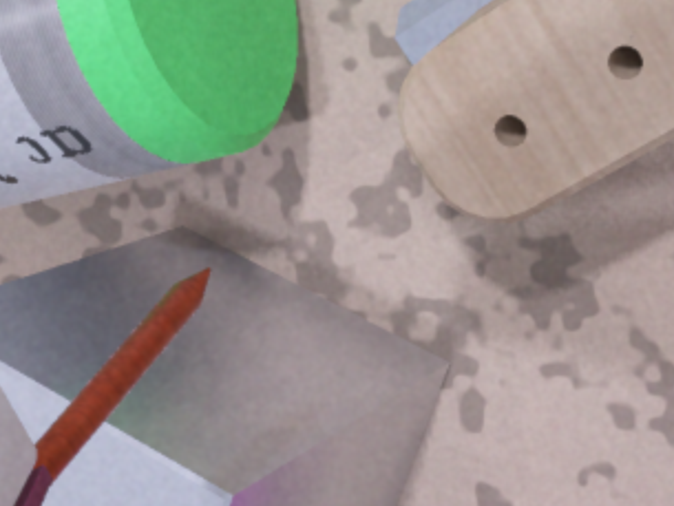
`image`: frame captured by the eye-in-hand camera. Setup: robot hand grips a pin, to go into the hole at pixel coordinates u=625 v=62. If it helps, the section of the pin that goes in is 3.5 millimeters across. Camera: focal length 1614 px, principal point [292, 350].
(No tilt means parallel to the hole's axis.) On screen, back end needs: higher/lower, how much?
Higher, 10°

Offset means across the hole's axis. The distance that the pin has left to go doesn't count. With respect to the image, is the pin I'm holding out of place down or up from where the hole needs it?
down

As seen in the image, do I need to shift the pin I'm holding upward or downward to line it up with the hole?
upward

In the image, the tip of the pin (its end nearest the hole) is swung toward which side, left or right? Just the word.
right

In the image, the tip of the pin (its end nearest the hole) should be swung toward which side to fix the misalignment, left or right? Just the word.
left

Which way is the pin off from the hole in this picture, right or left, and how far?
Left, 32.4 mm

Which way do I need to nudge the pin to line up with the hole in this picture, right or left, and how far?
Right, 32.4 mm

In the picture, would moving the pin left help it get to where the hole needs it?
No
